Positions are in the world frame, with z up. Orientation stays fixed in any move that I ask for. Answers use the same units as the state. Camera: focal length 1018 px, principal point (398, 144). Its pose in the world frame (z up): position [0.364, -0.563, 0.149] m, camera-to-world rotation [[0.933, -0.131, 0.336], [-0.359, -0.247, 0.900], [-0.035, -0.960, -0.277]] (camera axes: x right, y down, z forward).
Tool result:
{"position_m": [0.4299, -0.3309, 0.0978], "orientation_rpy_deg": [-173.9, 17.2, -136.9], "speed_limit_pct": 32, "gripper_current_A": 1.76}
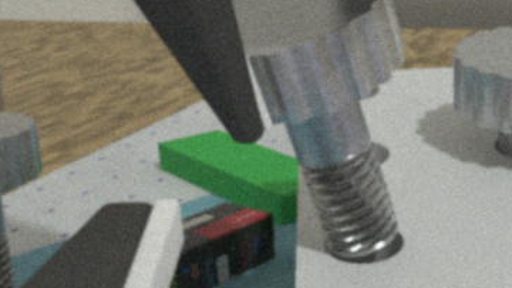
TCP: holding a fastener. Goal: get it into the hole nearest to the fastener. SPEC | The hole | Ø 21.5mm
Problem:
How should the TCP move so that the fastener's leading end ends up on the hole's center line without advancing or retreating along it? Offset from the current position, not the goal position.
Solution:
[0.0001, 0.0005, 0.0001]
